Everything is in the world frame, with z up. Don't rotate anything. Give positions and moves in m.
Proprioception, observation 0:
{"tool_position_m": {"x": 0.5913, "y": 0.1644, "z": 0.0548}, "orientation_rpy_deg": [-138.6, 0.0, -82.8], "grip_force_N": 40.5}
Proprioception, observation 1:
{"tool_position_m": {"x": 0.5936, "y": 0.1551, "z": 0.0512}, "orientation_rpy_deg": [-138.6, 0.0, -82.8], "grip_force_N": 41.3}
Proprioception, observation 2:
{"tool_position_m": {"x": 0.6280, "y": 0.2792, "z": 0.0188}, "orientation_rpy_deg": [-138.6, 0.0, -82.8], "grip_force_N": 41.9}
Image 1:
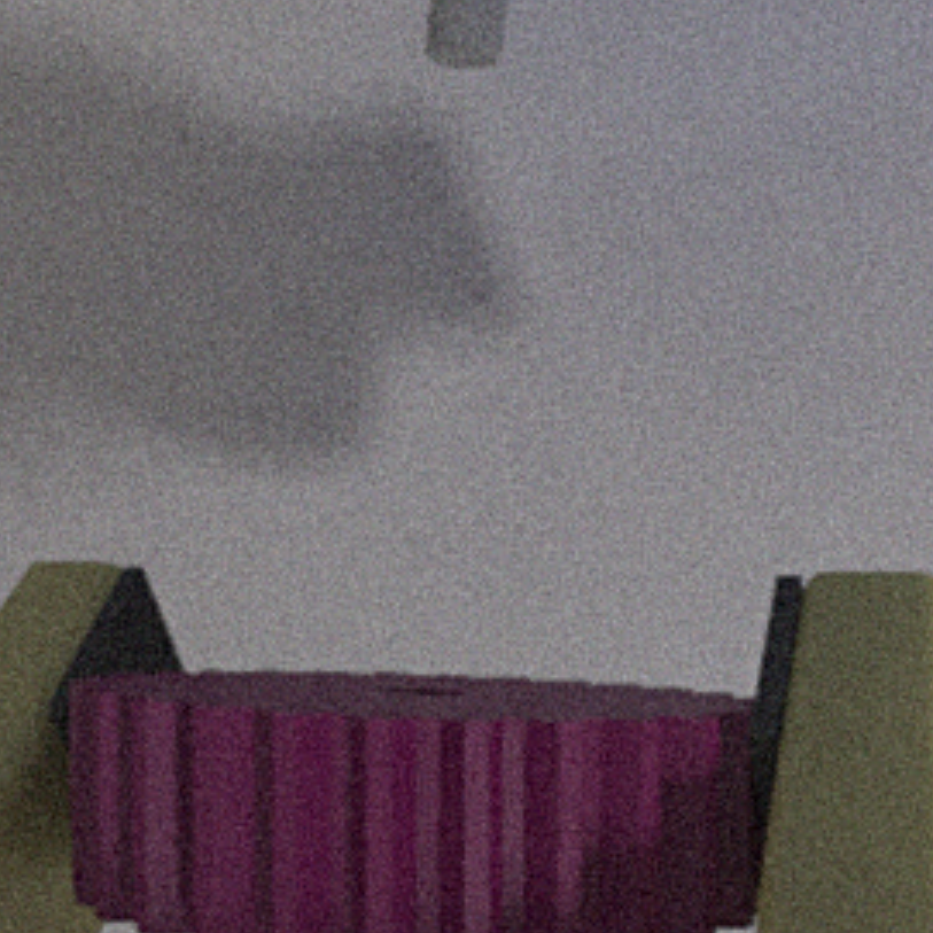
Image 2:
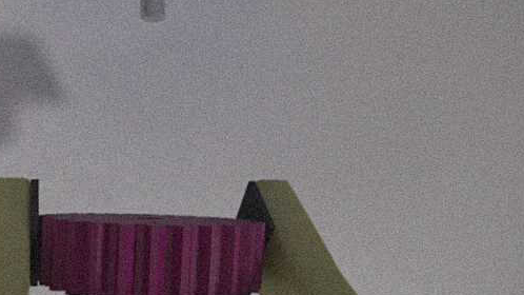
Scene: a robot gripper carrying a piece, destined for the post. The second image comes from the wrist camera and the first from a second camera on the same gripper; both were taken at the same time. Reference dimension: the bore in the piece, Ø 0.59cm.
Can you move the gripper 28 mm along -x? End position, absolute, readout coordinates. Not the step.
{"x": 0.6000, "y": 0.2792, "z": 0.0188}

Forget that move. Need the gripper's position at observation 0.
{"x": 0.5913, "y": 0.1644, "z": 0.0548}
